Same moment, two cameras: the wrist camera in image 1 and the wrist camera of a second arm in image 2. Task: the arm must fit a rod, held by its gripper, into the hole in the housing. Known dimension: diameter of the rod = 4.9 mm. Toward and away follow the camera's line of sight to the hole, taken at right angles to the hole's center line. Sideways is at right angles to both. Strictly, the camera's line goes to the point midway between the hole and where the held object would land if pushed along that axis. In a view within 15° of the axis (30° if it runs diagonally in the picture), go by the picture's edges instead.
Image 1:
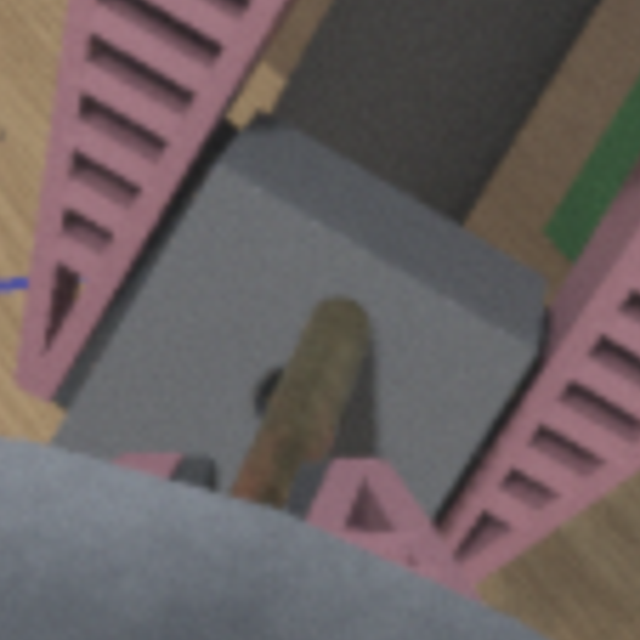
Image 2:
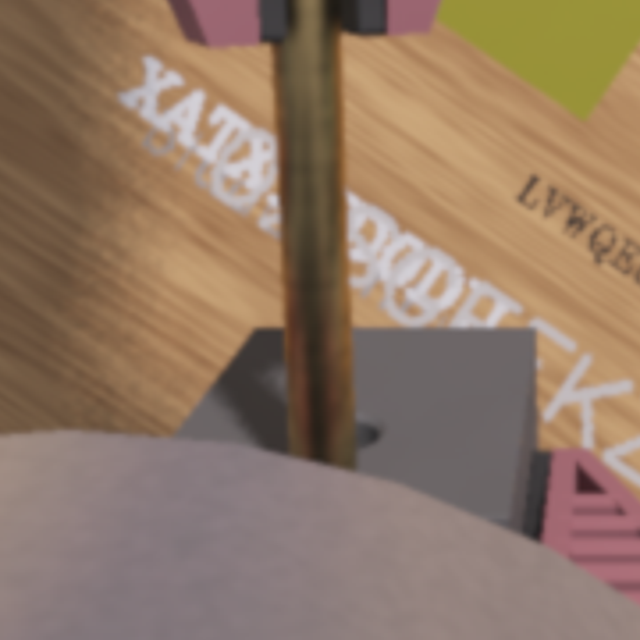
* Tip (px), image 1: [339, 327]
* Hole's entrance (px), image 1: [295, 410]
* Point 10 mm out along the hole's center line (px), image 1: [271, 466]
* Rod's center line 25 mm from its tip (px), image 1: [281, 470]
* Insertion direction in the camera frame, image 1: [0.02, -0.14, 0.99]
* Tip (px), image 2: [324, 468]
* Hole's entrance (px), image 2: [338, 432]
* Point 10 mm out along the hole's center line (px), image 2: [334, 313]
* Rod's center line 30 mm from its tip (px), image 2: [307, 69]
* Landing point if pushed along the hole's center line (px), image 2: [324, 477]
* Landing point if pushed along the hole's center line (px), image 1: [340, 324]
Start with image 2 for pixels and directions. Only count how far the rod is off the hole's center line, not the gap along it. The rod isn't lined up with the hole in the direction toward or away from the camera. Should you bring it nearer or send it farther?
Farther
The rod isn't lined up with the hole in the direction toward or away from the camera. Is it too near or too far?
Too near
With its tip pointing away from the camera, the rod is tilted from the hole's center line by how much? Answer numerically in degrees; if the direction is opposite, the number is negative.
0
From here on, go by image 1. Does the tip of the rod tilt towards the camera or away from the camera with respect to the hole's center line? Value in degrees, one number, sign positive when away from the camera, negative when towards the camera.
0
